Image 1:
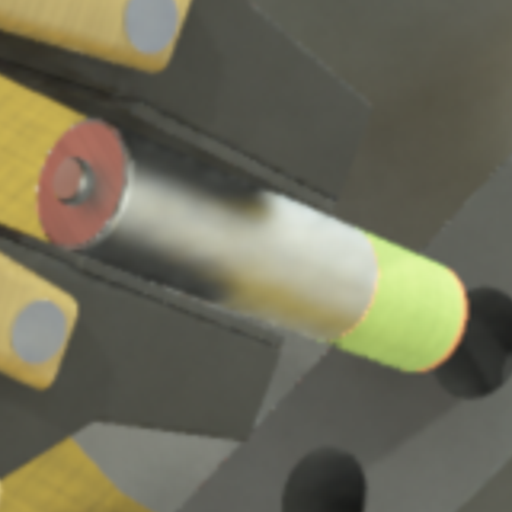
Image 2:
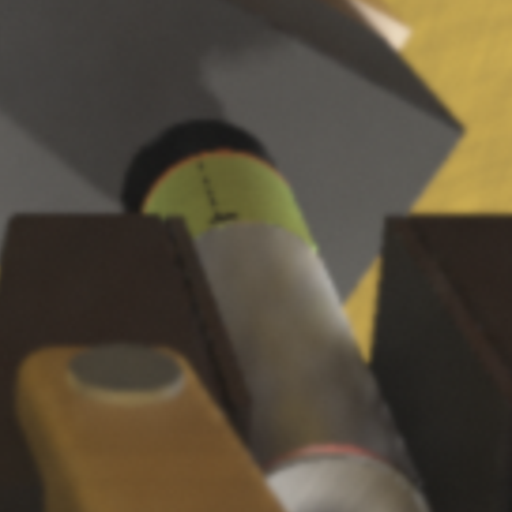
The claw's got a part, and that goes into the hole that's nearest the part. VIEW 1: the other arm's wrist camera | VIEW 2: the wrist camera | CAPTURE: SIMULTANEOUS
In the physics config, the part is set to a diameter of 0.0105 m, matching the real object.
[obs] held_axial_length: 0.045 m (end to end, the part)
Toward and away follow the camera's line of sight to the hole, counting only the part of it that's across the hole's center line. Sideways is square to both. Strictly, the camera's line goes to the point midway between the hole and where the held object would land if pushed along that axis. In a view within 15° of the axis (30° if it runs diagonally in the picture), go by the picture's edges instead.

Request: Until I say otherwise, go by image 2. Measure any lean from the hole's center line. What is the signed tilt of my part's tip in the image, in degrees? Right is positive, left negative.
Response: 2°
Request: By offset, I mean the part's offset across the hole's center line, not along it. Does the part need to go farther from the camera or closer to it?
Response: Farther from the camera, by 1 mm.
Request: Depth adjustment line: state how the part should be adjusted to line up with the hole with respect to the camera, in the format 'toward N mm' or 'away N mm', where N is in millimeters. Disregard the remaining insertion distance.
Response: away 1 mm
